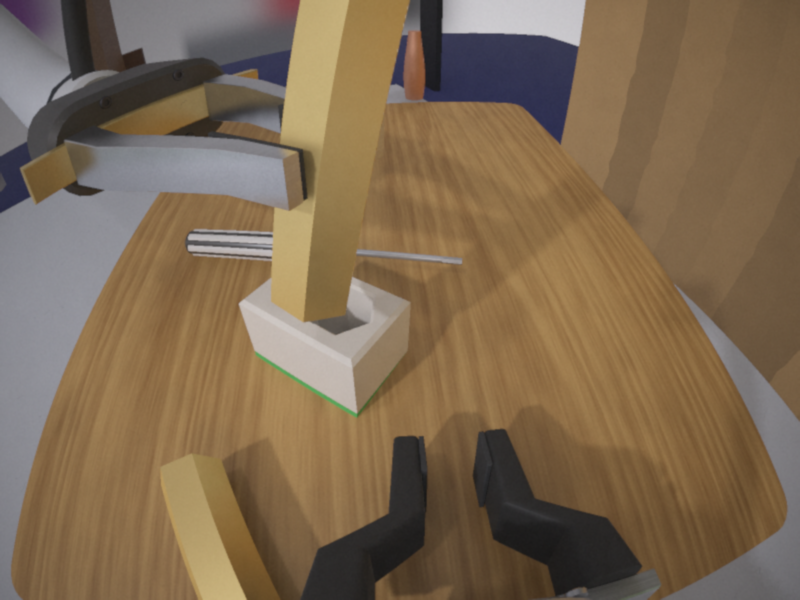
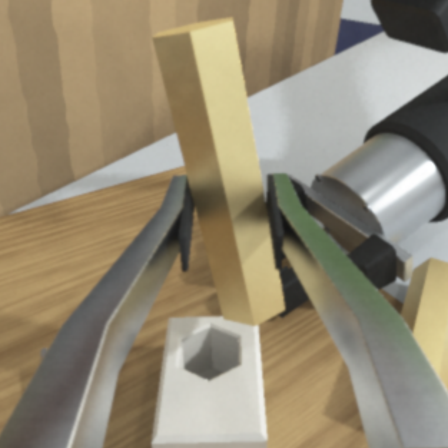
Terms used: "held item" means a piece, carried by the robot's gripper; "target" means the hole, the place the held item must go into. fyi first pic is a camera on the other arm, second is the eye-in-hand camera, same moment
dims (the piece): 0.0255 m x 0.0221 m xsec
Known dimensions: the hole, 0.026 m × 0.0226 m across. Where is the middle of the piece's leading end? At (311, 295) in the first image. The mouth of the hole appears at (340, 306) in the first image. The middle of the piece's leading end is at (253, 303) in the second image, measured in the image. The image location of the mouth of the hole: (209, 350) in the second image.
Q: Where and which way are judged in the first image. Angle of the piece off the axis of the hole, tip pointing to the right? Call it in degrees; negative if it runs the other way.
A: -11
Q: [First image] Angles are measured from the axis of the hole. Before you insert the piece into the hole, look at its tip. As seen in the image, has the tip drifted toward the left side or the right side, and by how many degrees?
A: The left side, 11 degrees
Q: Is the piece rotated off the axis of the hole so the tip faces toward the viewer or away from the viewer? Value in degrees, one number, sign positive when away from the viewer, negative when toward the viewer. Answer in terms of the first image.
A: -3
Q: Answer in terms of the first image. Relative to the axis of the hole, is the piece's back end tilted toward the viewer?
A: No
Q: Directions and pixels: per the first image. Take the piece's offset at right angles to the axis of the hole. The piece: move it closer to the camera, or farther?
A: Farther
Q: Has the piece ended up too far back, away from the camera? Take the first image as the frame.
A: No
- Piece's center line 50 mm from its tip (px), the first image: (333, 130)
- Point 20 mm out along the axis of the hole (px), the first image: (336, 262)
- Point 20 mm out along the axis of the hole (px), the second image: (207, 311)
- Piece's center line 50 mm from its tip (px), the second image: (226, 179)
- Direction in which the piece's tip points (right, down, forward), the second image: [0.19, 0.89, 0.42]
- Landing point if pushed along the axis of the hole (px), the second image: (252, 341)
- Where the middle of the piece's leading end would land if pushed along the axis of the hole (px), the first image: (319, 339)
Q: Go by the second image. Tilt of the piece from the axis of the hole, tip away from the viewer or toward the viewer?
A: Toward
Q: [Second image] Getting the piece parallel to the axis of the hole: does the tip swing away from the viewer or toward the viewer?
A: Away
